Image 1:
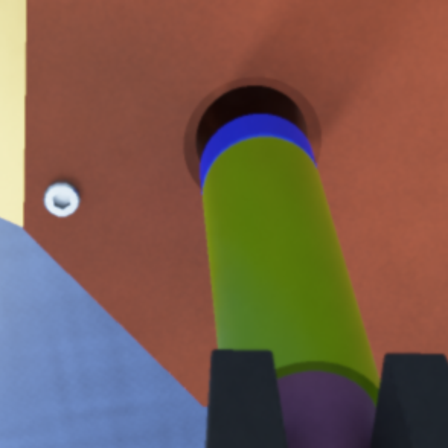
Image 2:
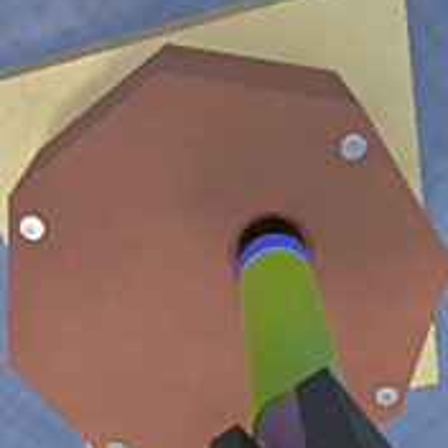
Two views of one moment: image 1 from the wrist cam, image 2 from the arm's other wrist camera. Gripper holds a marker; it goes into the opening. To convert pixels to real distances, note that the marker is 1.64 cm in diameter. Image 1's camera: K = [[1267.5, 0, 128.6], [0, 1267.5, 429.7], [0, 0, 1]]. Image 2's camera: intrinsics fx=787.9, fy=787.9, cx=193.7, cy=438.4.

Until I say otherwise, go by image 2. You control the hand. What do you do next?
It's lined up and straight, so push it straight in.
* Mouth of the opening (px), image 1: (252, 144)
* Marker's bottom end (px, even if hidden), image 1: (256, 166)
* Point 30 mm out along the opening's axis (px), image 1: (268, 232)
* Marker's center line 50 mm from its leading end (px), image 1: (291, 341)
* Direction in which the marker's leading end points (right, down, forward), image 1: [0.01, -0.56, 0.83]
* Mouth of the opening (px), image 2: (271, 253)
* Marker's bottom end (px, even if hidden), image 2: (273, 266)
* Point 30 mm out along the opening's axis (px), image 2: (281, 307)
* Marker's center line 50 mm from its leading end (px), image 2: (293, 375)
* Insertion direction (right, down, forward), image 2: [0.01, -0.57, 0.82]
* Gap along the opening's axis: 8.1 mm
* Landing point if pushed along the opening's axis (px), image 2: (271, 253)
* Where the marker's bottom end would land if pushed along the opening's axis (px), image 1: (252, 145)
